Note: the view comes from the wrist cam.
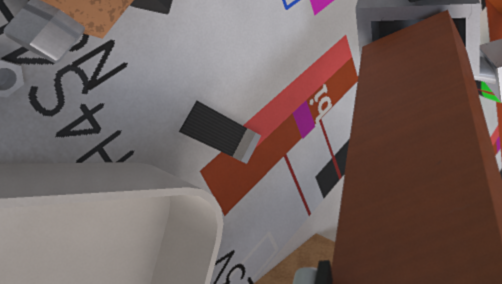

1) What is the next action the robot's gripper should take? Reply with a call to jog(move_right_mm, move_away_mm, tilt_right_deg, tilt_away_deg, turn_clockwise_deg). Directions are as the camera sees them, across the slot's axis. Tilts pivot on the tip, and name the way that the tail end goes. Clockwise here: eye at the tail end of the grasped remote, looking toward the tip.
jog(1.7, -0.2, -2, -1, 23)
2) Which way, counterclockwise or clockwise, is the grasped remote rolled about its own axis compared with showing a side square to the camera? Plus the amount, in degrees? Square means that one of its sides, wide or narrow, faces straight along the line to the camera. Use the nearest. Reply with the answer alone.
counterclockwise, 21°
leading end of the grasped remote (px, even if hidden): (414, 47)
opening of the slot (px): (419, 43)
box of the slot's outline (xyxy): [370, 17, 465, 67]
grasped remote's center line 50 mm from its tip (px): (420, 122)
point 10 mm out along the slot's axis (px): (419, 54)
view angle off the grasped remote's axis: 26°
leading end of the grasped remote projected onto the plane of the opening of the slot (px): (414, 43)
